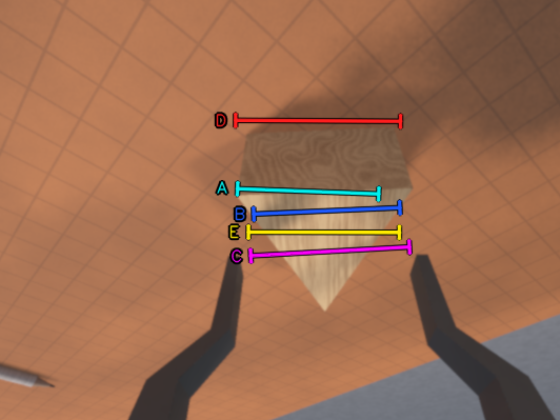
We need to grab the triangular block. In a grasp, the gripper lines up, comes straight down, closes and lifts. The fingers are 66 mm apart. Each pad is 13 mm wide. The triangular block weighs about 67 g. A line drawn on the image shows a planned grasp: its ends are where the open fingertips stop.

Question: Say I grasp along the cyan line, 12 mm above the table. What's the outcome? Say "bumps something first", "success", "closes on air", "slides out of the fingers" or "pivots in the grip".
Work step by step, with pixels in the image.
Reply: Open fingertips: (237, 188) and (378, 193)
Way in: clear.
The fingers overlap it by 28 mm from their tips.
Width at the pads: 50 mm
Once gripped, the pads press on it about 20° from head-on.
Weight: about 67 g
Center of mass: (322, 208), 3 mm horizontally from the middle of where it's gripped
The pads can hold that.
Answer: success
